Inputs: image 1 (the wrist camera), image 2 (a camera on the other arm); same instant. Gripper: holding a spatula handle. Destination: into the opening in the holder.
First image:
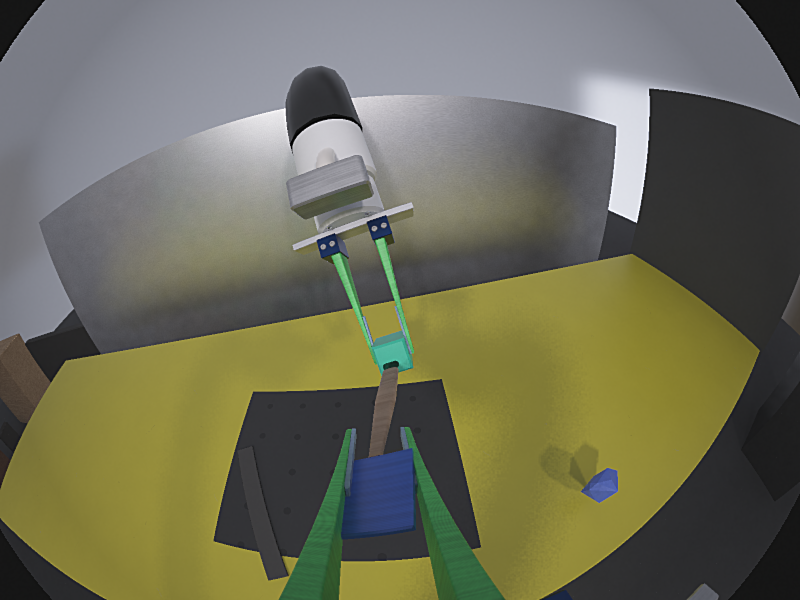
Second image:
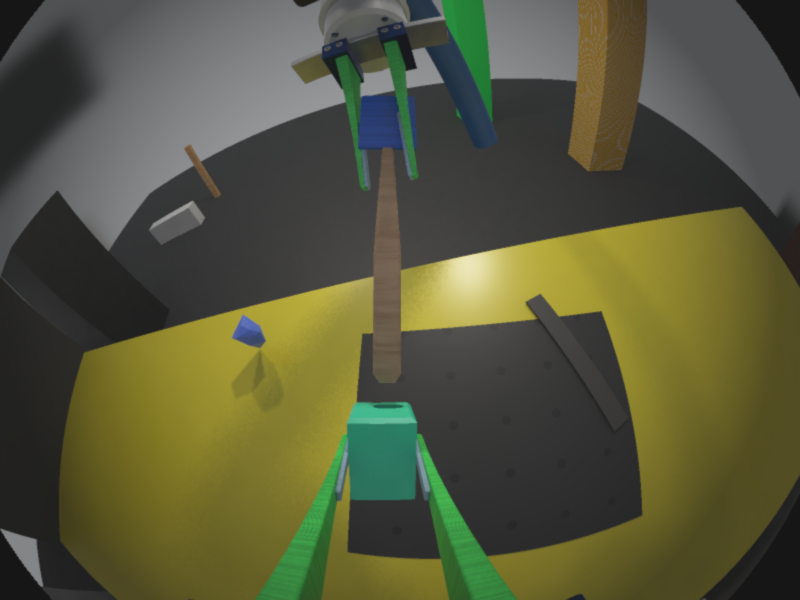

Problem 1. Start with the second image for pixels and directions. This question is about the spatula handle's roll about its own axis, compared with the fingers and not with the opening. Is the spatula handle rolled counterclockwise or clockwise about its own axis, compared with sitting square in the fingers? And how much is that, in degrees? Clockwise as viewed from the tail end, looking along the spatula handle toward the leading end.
17 degrees counterclockwise

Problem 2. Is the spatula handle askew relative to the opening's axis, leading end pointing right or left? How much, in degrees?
0 degrees

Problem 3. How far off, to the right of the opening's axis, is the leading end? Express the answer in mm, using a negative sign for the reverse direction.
-0.4
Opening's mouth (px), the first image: (391, 365)
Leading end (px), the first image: (390, 369)
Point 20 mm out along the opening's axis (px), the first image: (389, 373)
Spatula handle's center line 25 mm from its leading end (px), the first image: (388, 381)
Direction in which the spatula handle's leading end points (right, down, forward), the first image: [0.05, -0.06, 1.00]
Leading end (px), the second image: (387, 382)
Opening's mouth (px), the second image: (388, 406)
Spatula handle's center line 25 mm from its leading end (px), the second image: (387, 325)
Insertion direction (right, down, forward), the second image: [0.00, 0.99, -0.11]
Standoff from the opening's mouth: 11.0 mm
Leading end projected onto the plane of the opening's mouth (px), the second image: (387, 406)
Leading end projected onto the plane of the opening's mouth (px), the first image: (391, 365)

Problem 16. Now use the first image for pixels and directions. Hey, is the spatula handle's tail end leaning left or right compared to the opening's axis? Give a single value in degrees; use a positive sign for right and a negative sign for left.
0
